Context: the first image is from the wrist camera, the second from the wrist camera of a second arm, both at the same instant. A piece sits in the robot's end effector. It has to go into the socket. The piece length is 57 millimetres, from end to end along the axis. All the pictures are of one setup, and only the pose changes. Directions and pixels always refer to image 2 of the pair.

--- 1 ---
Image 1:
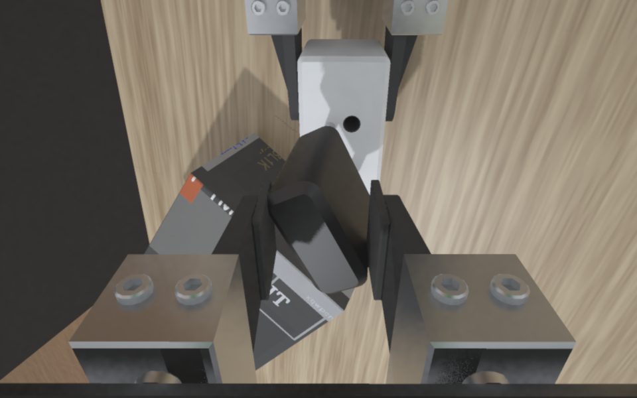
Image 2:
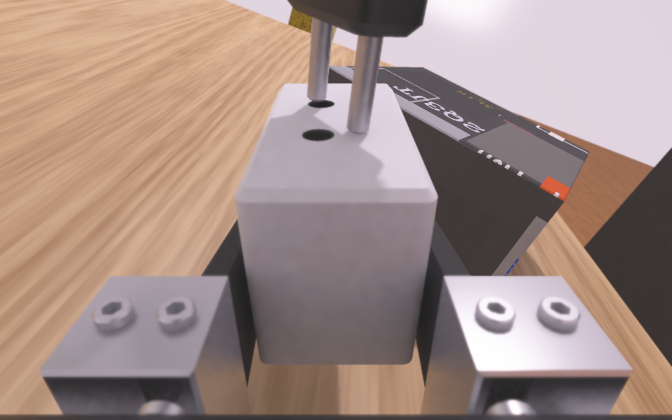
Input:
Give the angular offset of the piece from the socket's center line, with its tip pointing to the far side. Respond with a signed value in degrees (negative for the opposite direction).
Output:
0
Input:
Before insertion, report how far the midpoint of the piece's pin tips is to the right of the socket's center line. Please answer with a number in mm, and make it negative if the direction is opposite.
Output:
3.2
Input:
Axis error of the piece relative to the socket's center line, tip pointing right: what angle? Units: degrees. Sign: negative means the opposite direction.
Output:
-6
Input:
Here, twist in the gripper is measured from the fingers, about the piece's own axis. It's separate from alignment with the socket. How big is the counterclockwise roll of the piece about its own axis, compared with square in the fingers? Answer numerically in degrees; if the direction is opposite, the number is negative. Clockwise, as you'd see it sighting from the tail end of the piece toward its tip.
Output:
27
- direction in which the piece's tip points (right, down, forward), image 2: [-0.11, 0.84, 0.53]
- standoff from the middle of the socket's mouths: 0.8 mm

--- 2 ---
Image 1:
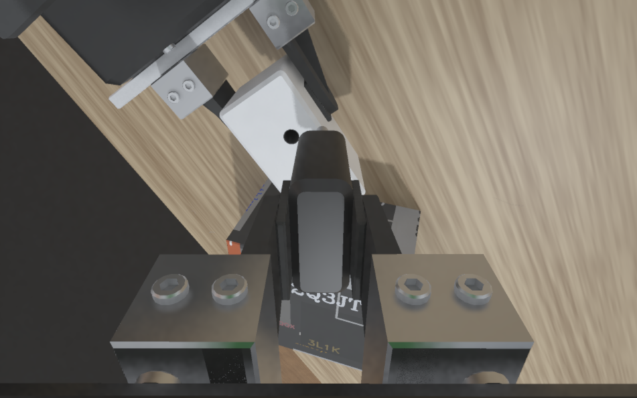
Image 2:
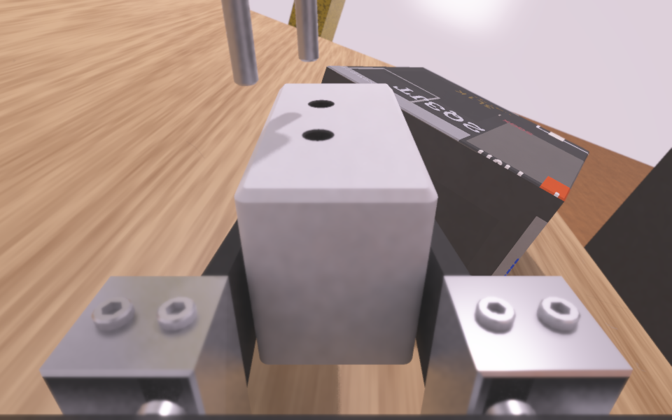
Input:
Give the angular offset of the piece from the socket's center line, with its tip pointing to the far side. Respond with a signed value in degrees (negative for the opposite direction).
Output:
2
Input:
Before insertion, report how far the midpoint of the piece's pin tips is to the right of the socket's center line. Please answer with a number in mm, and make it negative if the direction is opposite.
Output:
-7.5
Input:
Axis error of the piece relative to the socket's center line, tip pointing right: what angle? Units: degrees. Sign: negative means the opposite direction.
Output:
1
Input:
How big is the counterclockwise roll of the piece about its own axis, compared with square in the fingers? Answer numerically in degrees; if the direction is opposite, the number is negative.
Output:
0
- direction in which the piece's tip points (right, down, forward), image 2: [0.02, 0.83, 0.56]
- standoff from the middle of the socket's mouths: 9.5 mm

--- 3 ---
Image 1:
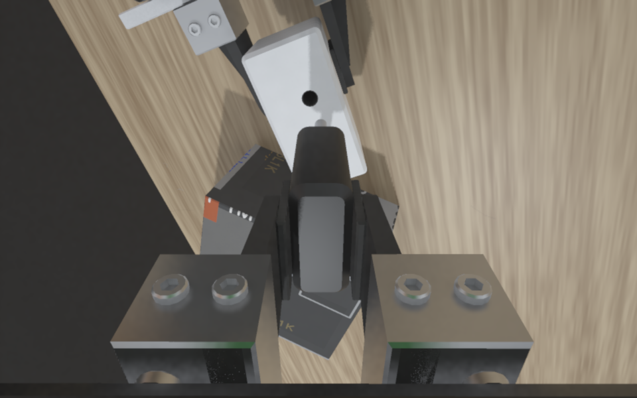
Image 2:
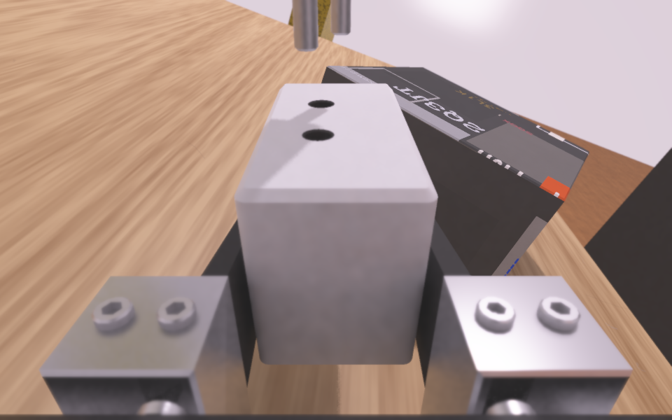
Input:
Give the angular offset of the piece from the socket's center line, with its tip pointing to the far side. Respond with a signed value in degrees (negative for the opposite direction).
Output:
0
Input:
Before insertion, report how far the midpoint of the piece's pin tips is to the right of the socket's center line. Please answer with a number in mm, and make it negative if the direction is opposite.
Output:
1.4
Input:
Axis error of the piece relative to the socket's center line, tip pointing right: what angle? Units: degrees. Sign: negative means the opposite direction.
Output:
0
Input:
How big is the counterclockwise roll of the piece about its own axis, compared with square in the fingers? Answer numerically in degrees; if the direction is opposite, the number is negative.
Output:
0
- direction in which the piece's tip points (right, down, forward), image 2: [0.00, 0.85, 0.53]
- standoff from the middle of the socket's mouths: 14.0 mm

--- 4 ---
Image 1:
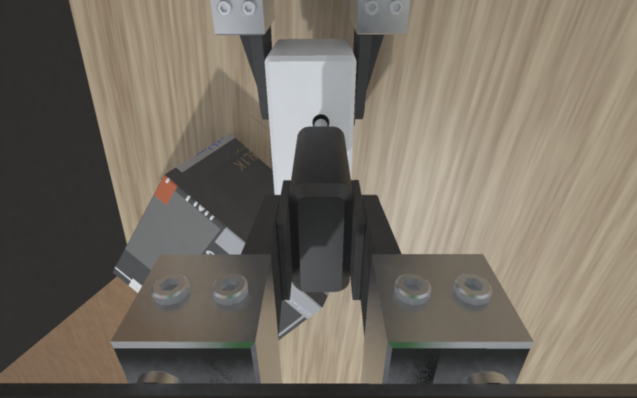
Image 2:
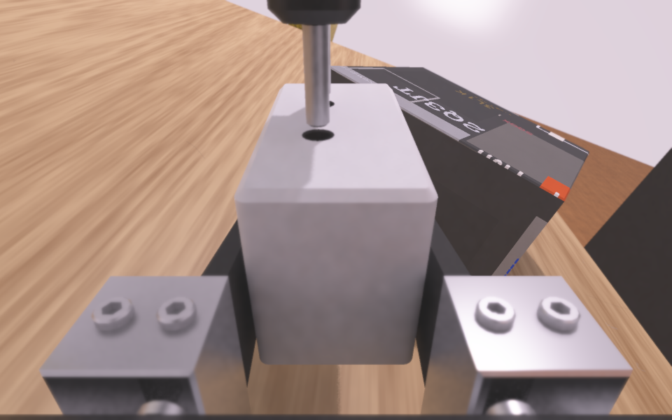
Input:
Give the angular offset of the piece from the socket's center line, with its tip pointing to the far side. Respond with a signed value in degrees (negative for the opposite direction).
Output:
0
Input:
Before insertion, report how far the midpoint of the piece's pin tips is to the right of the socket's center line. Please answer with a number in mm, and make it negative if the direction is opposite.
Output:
0.0
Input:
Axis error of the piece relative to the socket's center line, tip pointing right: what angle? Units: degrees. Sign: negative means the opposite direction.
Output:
0
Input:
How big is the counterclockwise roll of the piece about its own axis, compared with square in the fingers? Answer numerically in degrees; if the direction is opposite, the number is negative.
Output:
0
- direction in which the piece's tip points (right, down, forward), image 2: [0.00, 0.85, 0.53]
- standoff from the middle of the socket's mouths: 2.1 mm
